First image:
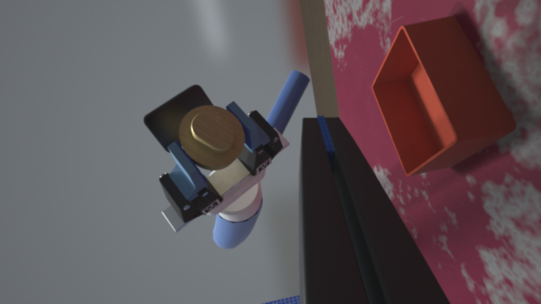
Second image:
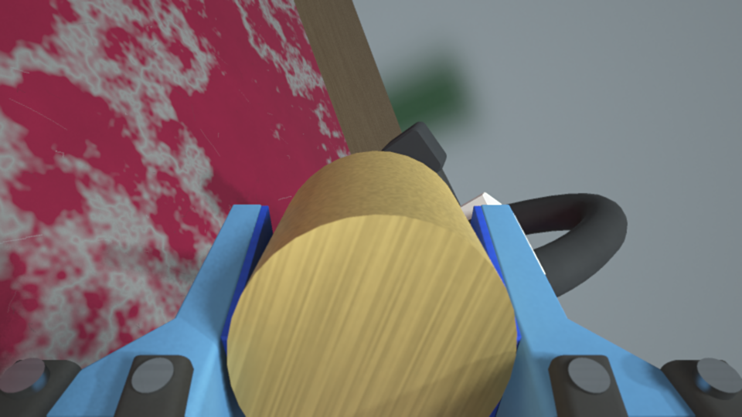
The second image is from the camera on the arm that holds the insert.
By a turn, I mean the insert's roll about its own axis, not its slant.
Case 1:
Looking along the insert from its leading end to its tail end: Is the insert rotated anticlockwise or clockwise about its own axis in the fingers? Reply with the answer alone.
Anticlockwise
